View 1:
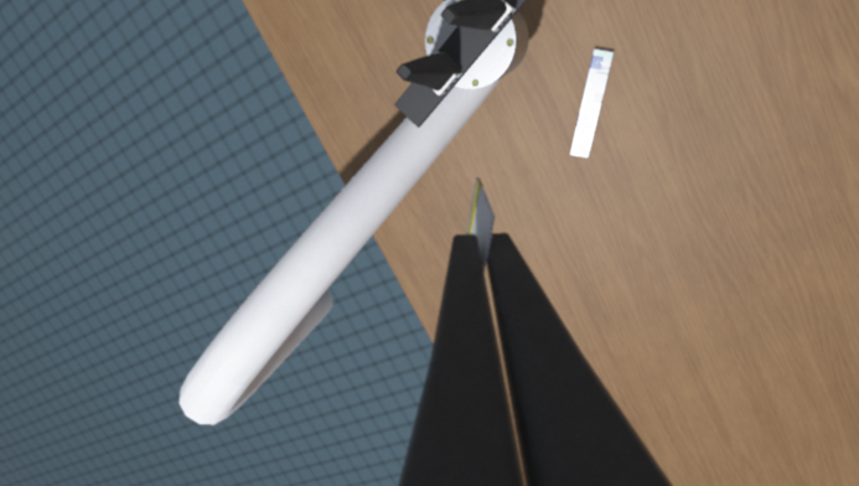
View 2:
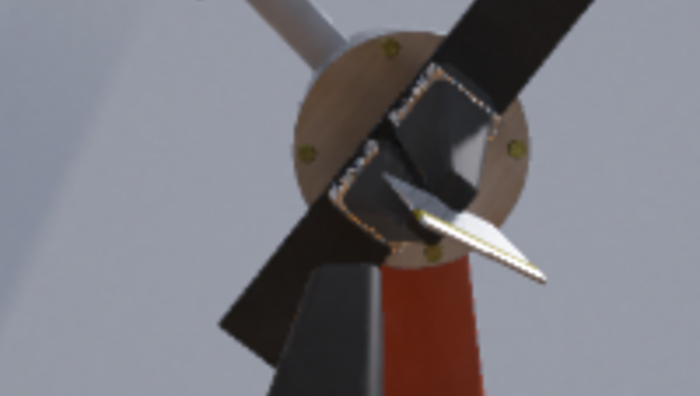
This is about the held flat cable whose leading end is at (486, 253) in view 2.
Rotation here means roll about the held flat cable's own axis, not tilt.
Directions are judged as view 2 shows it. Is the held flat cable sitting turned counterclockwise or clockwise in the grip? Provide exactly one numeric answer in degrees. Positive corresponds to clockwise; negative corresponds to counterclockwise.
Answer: -11
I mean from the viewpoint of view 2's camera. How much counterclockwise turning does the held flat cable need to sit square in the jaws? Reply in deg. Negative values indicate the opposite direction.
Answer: -11
